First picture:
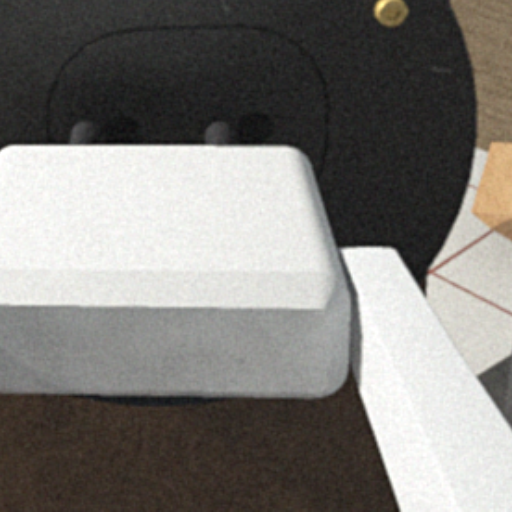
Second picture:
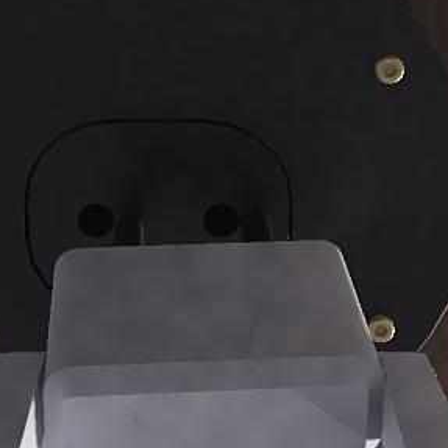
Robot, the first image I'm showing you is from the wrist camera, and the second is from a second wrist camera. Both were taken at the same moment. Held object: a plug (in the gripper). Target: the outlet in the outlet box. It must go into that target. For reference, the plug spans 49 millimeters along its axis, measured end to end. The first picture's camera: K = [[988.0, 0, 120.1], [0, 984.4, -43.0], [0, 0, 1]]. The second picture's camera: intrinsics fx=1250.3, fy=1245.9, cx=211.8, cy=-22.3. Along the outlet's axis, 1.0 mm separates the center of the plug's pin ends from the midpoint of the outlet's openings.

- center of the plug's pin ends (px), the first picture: (153, 134)
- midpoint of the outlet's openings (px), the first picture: (188, 131)
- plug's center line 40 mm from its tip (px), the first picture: (146, 295)
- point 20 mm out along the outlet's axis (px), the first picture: (202, 205)
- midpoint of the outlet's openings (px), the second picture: (158, 220)
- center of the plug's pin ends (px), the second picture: (191, 224)
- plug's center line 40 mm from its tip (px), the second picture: (211, 380)
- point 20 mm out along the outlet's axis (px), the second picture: (152, 281)
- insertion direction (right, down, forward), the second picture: [0.00, -0.23, 0.97]
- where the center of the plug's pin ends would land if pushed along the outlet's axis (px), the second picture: (191, 222)
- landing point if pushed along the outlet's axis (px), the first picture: (153, 130)

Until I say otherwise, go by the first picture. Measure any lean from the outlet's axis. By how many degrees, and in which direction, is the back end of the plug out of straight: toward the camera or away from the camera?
3.5°, toward the camera

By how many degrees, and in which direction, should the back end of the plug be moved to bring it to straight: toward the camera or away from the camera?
3.5°, away from the camera

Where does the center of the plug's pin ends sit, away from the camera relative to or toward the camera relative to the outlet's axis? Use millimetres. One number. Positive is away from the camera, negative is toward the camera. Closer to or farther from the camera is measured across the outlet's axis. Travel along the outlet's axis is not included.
-0.9

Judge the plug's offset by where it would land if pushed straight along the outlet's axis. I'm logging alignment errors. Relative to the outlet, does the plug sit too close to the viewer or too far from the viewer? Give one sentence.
It sits too close to the viewer.

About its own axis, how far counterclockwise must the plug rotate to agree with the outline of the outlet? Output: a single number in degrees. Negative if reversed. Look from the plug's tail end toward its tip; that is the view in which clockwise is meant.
0.0

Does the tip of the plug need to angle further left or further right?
Further left

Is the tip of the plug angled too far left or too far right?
Too far right

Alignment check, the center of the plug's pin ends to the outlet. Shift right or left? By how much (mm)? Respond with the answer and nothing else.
right, 5.0 mm

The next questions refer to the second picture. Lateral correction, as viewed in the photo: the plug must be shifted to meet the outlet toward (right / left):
Left
